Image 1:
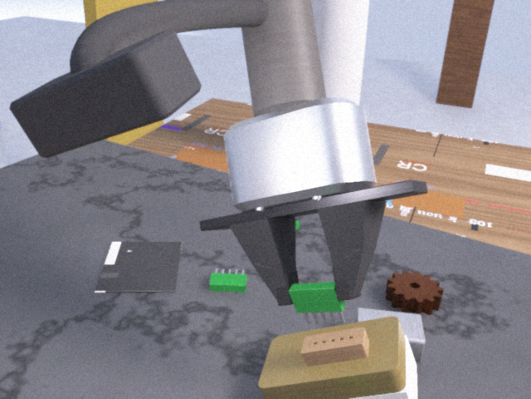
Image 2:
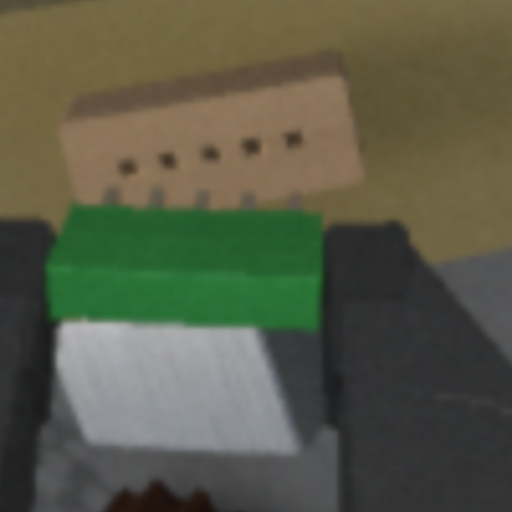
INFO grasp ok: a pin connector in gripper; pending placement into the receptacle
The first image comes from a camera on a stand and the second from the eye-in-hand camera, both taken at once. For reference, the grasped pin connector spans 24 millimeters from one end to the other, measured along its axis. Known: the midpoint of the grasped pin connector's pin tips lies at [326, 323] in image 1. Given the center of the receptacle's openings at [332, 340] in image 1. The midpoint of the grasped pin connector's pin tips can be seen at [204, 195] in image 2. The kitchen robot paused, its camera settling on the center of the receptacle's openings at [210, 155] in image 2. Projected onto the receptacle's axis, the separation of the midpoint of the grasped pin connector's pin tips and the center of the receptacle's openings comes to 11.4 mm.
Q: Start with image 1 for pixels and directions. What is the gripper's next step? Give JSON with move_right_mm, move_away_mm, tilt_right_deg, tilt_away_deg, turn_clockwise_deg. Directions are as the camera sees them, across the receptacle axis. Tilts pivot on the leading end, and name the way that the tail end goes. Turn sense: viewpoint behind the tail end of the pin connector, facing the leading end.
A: {"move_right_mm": -0.1, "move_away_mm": 0.0, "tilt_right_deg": -1, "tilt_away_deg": 1, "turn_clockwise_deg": -12}
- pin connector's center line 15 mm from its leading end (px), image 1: [317, 300]
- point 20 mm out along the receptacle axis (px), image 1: [320, 310]
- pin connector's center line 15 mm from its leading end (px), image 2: [191, 257]
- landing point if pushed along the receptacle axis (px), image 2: [210, 155]
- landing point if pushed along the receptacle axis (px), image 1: [332, 340]
